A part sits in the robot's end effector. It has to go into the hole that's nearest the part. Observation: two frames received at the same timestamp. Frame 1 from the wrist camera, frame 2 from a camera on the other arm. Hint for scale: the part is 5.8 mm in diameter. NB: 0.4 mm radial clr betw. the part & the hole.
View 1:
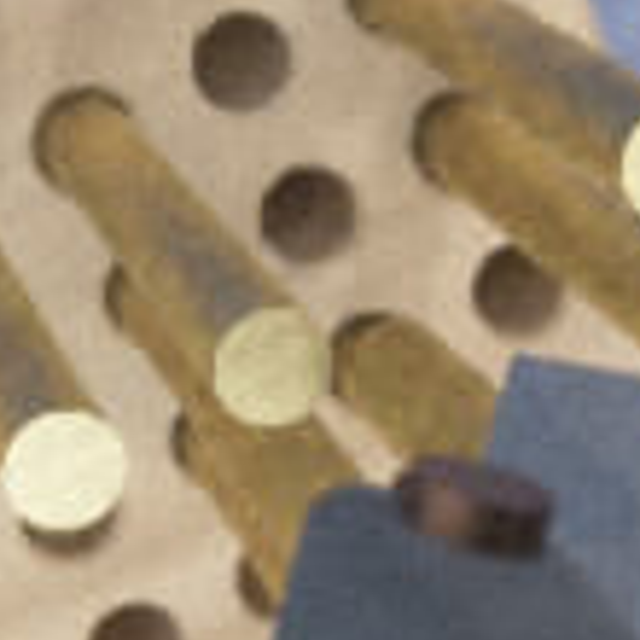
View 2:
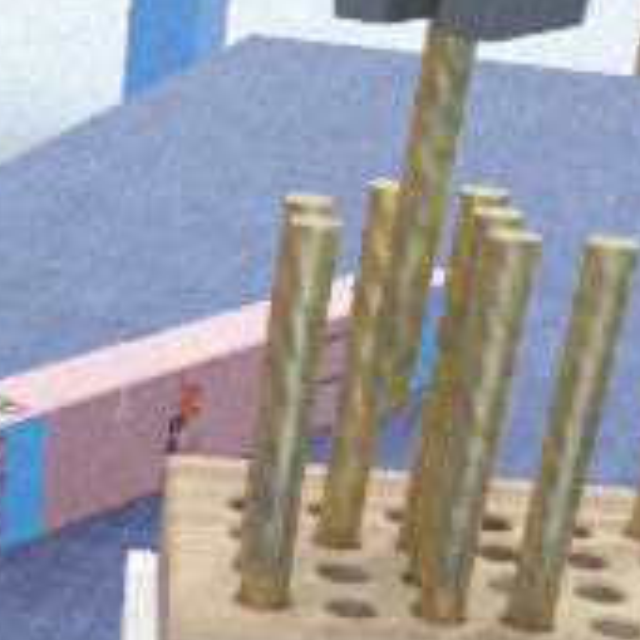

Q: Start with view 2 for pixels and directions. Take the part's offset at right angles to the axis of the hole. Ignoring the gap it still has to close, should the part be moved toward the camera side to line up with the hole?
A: Yes

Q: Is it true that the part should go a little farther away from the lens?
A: No

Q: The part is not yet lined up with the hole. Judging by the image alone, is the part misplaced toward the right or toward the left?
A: Toward the right

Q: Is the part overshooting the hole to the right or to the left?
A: right

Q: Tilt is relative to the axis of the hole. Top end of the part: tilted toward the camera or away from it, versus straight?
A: Toward
